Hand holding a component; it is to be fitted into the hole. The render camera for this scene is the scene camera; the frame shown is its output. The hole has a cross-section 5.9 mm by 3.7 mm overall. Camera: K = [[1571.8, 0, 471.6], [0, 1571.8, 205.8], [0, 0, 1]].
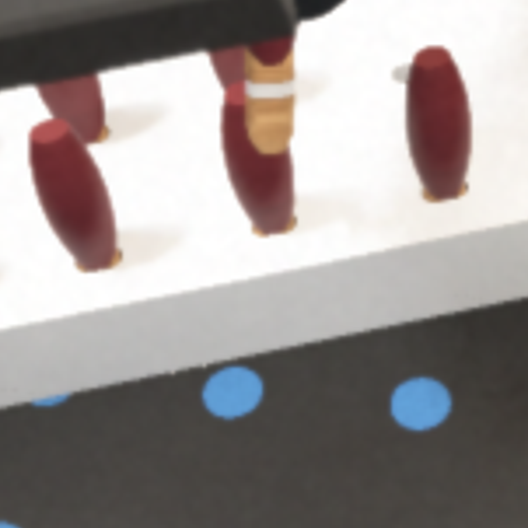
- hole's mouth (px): (411, 72)
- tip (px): (272, 149)
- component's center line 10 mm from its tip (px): (270, 69)
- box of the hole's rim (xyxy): [389, 60, 433, 83]
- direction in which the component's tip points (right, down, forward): [-0.05, 0.83, 0.55]
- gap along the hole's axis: 18.5 mm
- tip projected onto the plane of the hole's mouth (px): (294, 250)
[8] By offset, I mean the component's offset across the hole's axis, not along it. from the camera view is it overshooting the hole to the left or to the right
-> to the left
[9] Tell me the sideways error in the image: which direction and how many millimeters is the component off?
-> Left, 17.9 mm
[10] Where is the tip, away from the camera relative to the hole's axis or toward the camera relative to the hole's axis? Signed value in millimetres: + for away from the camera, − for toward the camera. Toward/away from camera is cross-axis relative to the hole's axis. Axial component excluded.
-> -26.4
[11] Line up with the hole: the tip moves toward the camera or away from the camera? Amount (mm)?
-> away, 26.4 mm
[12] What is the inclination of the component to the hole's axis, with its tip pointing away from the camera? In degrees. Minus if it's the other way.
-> -16.2
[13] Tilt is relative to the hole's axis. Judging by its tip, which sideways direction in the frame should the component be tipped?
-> Right
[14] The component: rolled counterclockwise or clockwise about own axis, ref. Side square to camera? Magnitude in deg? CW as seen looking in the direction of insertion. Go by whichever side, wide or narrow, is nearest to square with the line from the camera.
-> Hard to tell from this view: probably between 2.0° clockwise and 26.0° counterclockwise. A closer look or another angle would help.
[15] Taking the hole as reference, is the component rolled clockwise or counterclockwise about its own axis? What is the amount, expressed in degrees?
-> Hard to tell from this view: probably between 14.0° clockwise and 15.0° counterclockwise. I'd look again from closer, or from another side.
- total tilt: 18.1°
